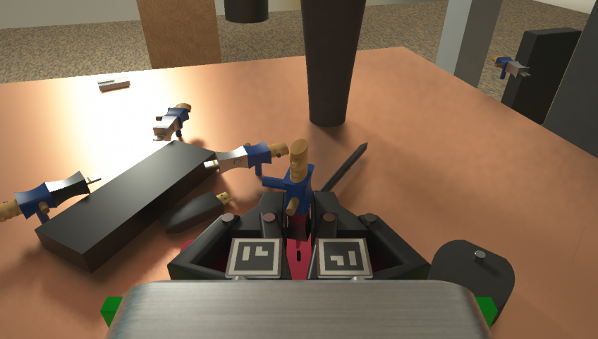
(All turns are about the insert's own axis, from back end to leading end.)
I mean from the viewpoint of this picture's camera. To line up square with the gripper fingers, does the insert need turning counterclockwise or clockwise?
Counterclockwise
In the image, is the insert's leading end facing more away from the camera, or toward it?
Away
